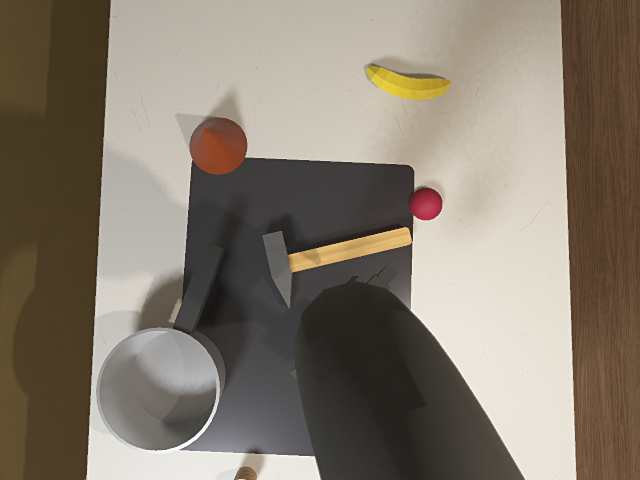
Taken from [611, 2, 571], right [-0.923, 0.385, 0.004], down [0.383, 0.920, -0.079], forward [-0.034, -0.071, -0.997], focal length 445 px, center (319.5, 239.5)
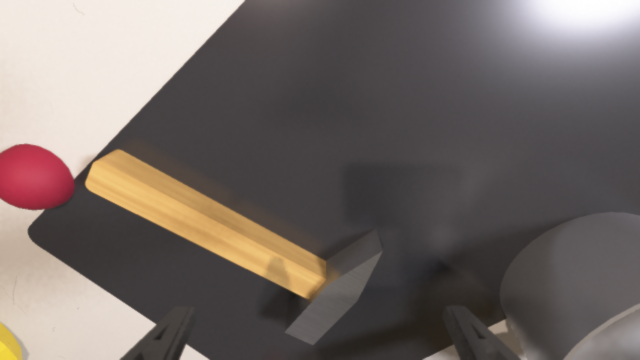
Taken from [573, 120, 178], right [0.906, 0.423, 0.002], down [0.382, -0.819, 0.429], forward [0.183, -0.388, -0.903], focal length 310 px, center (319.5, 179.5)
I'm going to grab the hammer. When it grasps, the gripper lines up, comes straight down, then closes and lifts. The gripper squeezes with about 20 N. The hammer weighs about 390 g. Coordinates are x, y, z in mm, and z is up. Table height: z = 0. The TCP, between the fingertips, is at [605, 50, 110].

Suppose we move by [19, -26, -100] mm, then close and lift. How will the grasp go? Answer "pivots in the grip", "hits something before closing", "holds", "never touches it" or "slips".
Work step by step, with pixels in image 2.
Open fingertips: [270, 220] and [387, 220]
Their height above the table: 9 mm
Way in: clear.
Between the pads: nothing. They close 10 mm to the side of it.
Answer: never touches it

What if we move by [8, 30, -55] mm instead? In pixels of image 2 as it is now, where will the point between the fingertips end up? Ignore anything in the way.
[366, 169]

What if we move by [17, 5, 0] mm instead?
[377, 318]

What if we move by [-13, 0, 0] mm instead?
[280, 298]

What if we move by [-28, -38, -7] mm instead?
[202, 342]

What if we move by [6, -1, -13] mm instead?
[334, 288]

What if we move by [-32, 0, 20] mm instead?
[190, 340]

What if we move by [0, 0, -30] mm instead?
[319, 248]
